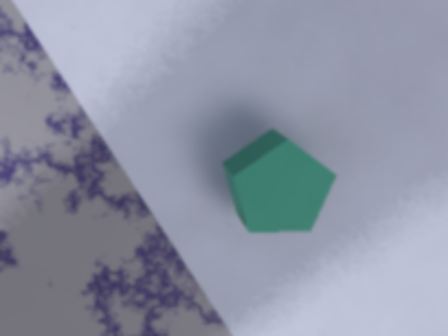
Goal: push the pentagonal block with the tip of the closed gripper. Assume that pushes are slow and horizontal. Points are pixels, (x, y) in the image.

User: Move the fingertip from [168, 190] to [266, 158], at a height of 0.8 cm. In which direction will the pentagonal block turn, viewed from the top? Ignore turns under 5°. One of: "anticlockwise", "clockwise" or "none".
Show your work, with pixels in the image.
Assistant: In the image, it goes mostly right.
The center of mass is at [275, 183].
The push's line passes above the center of mass.
Pushing right, above the center of mass, turns it clockwise.
Answer: clockwise
